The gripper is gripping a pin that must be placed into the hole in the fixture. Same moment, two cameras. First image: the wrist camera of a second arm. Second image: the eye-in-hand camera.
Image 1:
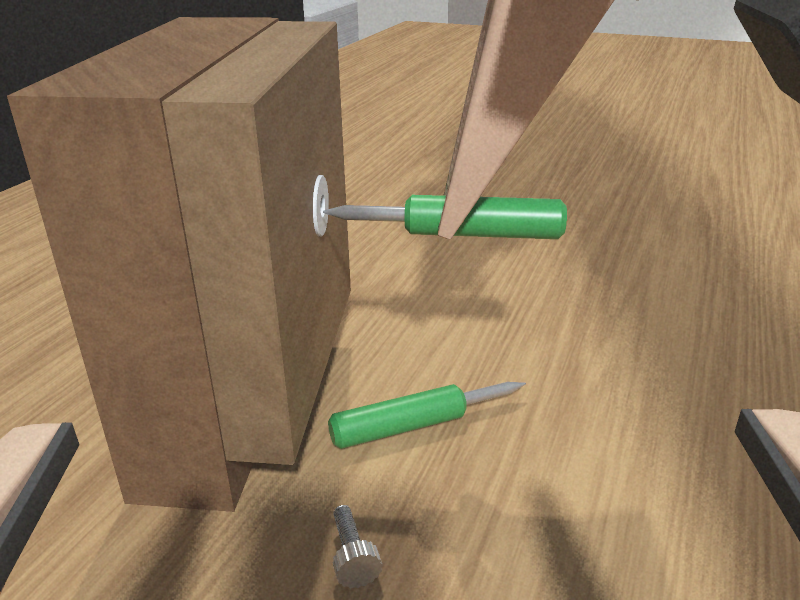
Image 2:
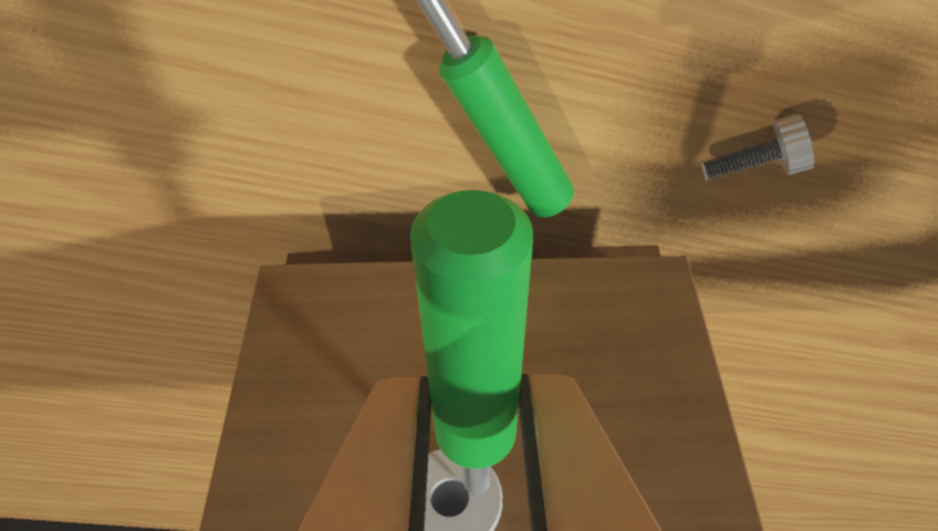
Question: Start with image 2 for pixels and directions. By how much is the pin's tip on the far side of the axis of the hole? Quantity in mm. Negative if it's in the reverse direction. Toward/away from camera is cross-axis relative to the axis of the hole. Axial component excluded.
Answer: -0.6
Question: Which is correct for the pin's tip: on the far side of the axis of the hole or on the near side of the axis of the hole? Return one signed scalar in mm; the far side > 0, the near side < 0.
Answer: -0.6
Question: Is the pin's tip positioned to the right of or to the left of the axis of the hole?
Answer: Right
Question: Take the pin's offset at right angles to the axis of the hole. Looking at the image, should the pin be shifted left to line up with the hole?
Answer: Yes
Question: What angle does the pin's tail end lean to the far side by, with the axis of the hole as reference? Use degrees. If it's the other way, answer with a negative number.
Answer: 0
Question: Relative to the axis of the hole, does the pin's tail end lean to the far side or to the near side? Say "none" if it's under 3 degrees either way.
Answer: none
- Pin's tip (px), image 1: (323, 211)
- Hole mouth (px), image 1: (322, 205)
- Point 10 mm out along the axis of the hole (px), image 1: (350, 206)
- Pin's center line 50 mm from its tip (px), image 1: (466, 216)
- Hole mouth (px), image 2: (449, 497)
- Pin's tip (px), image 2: (477, 495)
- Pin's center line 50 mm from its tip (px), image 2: (474, 373)
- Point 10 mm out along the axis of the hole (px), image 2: (447, 478)
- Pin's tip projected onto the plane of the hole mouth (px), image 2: (477, 498)
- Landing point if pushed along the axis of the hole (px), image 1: (319, 211)
